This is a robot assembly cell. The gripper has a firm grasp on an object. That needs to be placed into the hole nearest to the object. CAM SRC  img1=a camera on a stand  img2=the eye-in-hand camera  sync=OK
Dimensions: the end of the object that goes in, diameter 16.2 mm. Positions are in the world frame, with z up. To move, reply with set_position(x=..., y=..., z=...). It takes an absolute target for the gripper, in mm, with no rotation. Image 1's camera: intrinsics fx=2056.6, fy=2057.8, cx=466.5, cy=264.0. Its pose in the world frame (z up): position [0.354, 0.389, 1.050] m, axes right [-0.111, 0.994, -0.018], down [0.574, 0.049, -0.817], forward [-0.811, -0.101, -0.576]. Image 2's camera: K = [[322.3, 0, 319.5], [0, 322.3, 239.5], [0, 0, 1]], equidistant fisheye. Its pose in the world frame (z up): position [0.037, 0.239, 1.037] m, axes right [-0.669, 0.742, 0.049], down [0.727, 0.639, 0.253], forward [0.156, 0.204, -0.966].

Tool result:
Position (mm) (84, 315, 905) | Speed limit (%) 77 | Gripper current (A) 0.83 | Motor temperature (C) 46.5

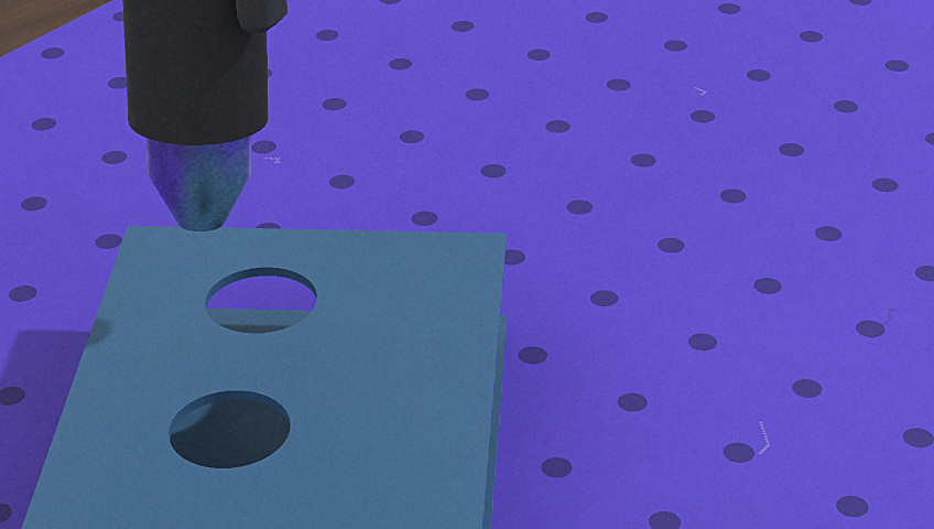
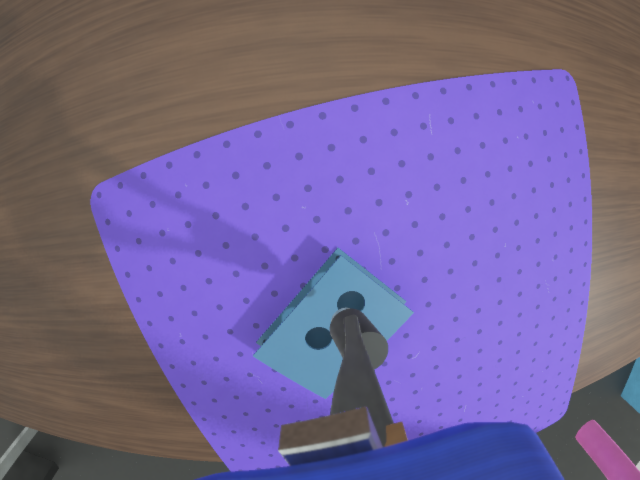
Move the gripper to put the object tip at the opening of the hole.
set_position(x=79, y=322, z=887)
